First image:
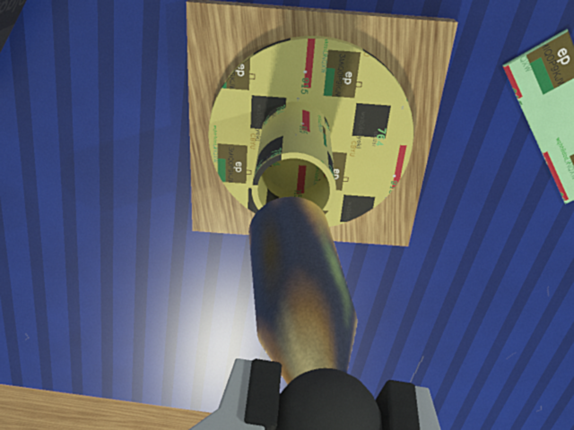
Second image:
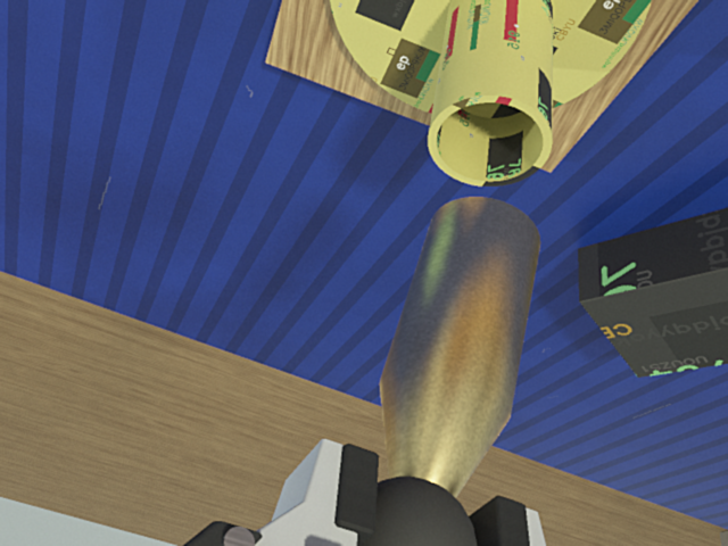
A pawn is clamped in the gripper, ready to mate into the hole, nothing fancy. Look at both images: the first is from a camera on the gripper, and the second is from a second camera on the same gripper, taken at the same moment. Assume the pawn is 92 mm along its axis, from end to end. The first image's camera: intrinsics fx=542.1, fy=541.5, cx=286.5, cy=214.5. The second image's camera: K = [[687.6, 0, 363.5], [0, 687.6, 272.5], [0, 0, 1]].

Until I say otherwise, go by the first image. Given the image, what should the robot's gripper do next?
Tilt the pawn's rear end 8° to the left, pivoting on its leading end. Shift the pawn 1.4 mm to the right and 1.4 mm away from the viewer. Then push it straight in.
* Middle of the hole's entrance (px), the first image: (293, 191)
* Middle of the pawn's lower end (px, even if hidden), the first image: (288, 230)
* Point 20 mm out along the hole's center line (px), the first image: (292, 217)
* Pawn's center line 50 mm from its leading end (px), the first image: (308, 332)
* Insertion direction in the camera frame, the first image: [0.03, -0.51, 0.86]
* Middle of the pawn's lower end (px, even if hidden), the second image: (484, 236)
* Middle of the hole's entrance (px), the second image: (488, 144)
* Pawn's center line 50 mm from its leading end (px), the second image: (441, 408)
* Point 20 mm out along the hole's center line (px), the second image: (484, 197)
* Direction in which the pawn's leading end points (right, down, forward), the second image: [0.28, -0.74, 0.61]
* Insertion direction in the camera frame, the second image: [0.16, -0.80, 0.58]
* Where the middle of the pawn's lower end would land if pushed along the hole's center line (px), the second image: (491, 149)
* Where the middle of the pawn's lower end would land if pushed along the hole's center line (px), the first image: (290, 187)

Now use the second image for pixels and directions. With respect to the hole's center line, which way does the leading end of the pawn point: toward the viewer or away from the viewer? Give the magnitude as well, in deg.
Away, 4°

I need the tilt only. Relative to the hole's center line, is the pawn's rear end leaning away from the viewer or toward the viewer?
Toward

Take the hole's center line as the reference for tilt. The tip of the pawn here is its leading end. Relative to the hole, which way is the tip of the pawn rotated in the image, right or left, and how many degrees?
Right, 7 degrees
